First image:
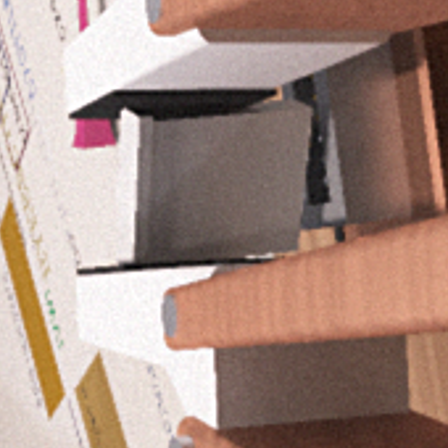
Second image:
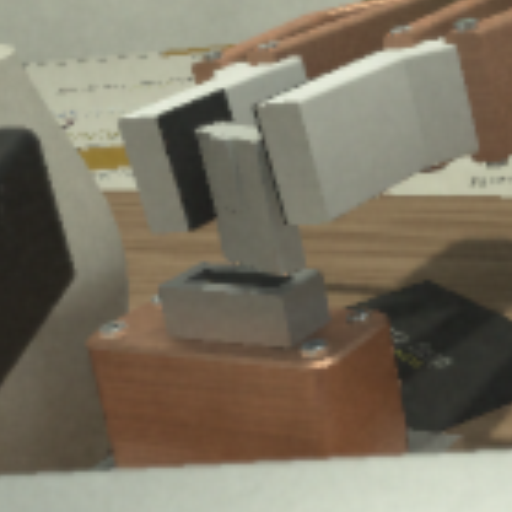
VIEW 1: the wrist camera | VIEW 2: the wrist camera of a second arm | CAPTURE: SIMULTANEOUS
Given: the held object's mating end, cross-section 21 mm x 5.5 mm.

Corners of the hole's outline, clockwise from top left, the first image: x=288, y=58, x=309, y=49, x=330, y=202, x=309, y=206
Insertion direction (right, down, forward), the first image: [0.95, -0.16, 0.26]
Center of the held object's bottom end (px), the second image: x=264, y=264
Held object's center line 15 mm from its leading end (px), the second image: x=249, y=189
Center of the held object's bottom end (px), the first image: x=296, y=175
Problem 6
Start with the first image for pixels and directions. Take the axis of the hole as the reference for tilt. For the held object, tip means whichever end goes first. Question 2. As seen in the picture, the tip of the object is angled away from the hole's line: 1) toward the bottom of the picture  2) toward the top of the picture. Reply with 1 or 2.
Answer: 1
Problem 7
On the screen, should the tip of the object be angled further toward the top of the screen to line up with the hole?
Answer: Yes
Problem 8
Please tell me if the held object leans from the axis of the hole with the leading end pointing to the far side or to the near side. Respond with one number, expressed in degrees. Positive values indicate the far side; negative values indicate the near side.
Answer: 1
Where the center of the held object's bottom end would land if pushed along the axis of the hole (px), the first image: x=316, y=172
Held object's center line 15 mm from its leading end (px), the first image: x=201, y=185
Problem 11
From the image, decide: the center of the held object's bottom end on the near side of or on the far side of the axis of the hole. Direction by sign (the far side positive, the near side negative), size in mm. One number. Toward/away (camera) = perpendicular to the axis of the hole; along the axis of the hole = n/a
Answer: -0.6
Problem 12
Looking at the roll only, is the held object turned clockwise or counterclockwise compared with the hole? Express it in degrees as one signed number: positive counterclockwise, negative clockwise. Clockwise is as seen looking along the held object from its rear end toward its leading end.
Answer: -23
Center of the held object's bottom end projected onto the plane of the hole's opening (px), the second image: x=267, y=279
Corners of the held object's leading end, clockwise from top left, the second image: x=224, y=260, x=249, y=251, x=307, y=268, x=281, y=278
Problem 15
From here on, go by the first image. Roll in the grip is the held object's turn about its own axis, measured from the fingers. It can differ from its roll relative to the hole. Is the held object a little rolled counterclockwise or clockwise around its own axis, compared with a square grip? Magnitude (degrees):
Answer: 23 degrees clockwise
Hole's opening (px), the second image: x=239, y=278
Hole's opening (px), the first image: x=309, y=129
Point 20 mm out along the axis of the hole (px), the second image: x=220, y=179
